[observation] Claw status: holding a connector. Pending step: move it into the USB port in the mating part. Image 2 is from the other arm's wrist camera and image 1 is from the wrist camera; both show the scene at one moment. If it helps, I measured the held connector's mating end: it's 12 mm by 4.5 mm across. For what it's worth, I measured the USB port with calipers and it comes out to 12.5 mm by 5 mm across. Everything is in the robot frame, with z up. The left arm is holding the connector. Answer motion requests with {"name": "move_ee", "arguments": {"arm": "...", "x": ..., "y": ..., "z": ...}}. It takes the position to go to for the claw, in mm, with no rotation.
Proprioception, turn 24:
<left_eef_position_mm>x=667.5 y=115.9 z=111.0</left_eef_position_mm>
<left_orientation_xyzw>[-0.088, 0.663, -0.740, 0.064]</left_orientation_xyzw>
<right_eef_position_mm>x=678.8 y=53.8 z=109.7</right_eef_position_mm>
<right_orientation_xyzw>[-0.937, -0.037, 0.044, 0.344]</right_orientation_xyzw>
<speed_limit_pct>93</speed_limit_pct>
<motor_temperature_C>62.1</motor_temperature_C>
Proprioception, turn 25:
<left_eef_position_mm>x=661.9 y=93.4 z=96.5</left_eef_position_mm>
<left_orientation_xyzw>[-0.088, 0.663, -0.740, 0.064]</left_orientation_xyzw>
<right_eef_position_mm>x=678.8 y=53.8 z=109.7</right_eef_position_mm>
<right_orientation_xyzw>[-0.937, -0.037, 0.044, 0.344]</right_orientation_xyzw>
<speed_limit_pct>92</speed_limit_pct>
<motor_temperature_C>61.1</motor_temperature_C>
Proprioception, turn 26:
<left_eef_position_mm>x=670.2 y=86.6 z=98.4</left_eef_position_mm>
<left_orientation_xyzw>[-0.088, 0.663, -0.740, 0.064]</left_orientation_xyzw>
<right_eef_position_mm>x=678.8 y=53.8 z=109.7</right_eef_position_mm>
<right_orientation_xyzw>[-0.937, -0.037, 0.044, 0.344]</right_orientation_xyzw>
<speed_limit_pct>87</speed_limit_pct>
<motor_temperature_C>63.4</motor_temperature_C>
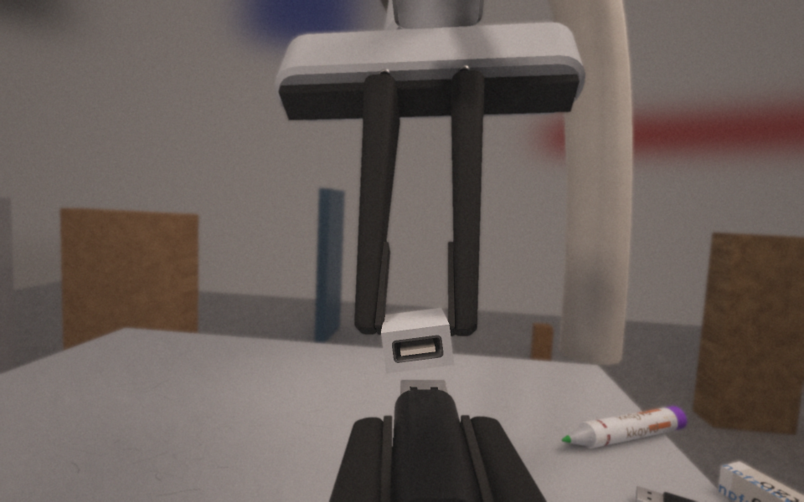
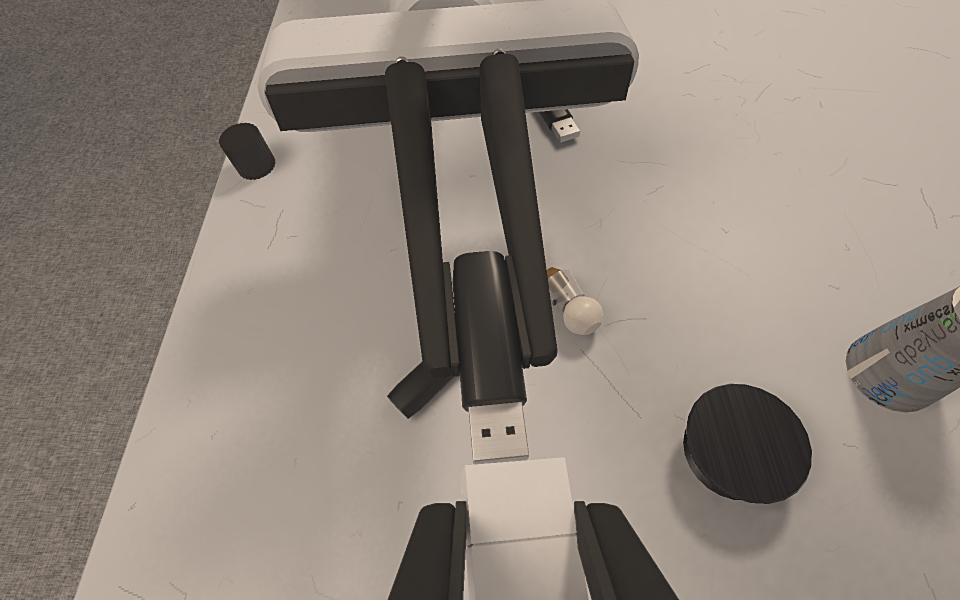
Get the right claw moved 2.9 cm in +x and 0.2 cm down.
{"name": "move_ee", "arguments": {"arm": "right", "x": 707.8, "y": 53.8, "z": 107.7}}
